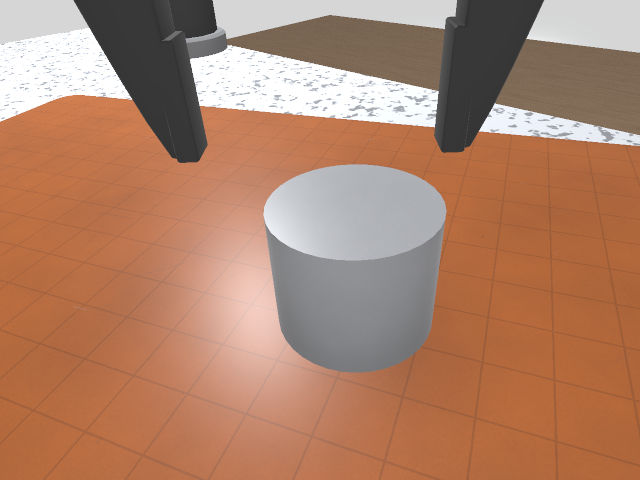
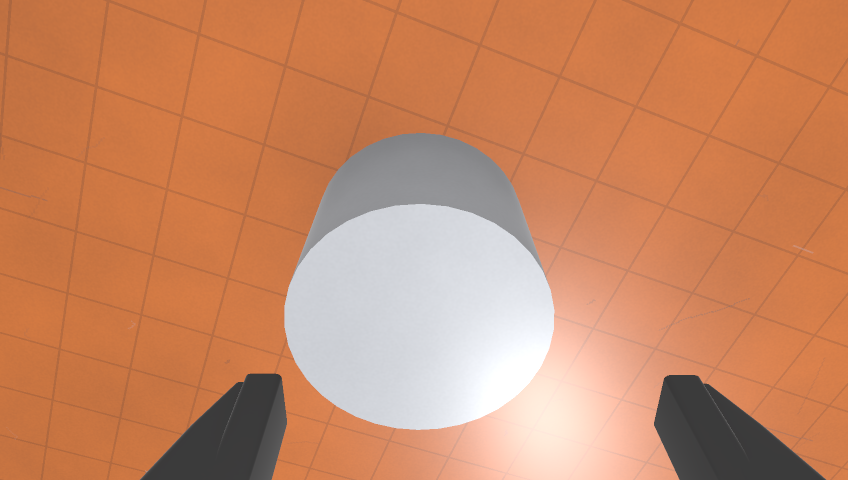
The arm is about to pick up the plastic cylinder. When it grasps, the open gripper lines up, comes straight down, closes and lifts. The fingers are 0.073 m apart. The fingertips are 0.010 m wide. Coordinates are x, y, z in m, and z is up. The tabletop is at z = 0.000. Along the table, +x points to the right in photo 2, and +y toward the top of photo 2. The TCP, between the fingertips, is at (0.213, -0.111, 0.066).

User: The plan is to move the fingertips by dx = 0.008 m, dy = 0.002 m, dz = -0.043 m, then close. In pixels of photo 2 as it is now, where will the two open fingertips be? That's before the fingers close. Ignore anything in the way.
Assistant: (349, 278) and (633, 279)

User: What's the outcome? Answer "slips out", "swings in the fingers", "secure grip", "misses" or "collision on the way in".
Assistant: collision on the way in

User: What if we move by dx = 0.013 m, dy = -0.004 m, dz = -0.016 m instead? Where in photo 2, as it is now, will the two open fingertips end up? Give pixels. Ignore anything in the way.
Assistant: (360, 362) and (689, 364)

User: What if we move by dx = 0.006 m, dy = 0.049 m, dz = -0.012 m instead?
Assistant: (305, 136) and (717, 138)

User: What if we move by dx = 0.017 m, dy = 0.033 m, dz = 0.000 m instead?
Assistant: (364, 249) and (788, 251)

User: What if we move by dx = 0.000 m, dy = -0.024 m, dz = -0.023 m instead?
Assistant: (313, 411) and (610, 412)

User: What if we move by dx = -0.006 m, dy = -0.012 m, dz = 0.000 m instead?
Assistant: (260, 446) and (617, 447)

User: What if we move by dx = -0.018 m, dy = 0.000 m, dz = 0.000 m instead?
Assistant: (192, 399) and (565, 400)

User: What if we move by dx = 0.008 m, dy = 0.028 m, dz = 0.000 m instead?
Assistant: (313, 274) and (729, 276)
